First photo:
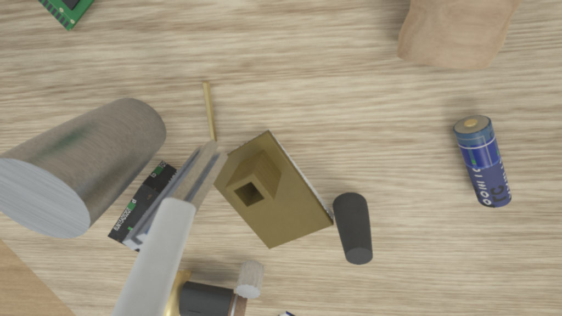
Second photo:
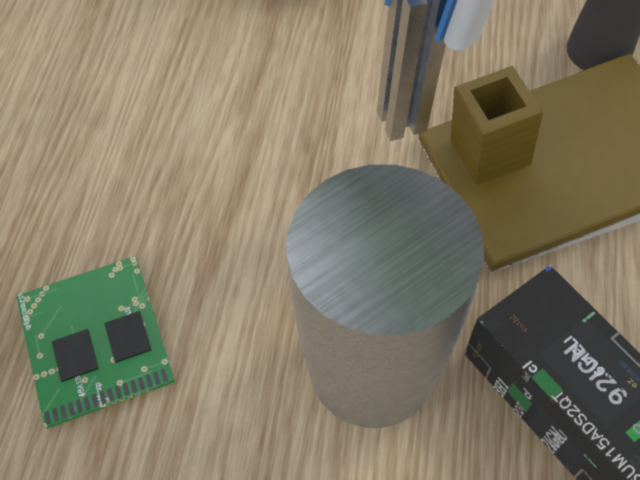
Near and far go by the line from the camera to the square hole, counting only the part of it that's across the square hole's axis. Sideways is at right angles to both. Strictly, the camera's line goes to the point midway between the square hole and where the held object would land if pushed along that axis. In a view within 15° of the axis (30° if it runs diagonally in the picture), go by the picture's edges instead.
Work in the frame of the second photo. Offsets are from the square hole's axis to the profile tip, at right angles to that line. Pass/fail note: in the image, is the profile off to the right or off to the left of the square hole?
Off to the left

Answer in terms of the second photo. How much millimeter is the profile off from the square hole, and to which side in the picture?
24.4 mm to the left

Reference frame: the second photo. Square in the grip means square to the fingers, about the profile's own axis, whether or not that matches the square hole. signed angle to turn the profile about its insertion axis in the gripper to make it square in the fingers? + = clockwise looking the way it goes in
-28°

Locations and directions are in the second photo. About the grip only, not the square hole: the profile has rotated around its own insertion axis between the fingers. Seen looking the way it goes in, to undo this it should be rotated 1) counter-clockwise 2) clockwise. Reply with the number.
1

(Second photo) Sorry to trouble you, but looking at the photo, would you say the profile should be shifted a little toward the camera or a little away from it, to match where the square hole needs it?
away

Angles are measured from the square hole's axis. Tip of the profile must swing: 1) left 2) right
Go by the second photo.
2

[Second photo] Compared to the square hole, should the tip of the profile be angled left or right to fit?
Right.
